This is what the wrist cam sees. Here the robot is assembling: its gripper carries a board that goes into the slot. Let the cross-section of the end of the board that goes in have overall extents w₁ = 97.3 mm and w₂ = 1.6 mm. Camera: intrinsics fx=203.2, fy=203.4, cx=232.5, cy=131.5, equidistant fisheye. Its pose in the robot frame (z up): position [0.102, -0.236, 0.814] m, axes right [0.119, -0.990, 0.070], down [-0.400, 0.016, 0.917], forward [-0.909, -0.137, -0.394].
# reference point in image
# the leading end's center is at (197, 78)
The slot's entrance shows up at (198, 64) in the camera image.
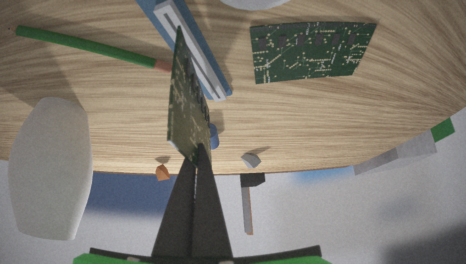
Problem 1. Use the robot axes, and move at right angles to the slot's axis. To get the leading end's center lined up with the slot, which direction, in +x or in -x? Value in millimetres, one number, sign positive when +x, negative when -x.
4.3
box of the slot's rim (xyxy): [164, 15, 220, 97]
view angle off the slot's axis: 48°
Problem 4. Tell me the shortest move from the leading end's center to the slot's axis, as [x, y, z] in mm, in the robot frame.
[4.3, -0.6, 0.0]
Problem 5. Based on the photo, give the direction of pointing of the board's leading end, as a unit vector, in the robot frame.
[0.01, 0.02, -1.00]
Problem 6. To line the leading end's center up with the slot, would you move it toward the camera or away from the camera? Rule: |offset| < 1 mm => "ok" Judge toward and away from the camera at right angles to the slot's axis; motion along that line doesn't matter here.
toward
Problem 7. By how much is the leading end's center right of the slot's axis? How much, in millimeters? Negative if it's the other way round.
-0.4
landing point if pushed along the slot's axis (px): (197, 68)
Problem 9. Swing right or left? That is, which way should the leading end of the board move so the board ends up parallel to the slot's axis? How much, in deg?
1° right
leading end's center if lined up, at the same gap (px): (197, 74)
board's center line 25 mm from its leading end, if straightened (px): (196, 108)
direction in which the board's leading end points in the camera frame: [-0.09, -0.92, 0.38]
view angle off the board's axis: 52°
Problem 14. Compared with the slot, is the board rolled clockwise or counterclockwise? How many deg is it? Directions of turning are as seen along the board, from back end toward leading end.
12° clockwise
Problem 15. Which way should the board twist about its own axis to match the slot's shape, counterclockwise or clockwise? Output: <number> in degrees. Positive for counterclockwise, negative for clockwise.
12
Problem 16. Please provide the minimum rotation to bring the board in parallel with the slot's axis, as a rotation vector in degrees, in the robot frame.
[-1, 1, 0]
